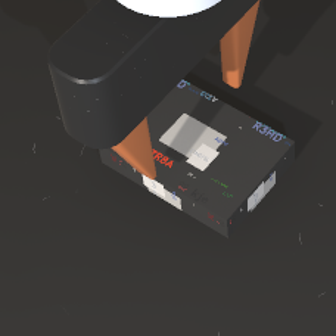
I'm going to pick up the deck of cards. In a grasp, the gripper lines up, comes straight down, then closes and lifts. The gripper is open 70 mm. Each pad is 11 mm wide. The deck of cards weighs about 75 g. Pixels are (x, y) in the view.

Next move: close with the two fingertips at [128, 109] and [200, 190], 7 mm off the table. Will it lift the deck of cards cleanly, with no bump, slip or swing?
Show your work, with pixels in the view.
Way in: a finger hits the deck of cards at [208, 178].
Answer: No.
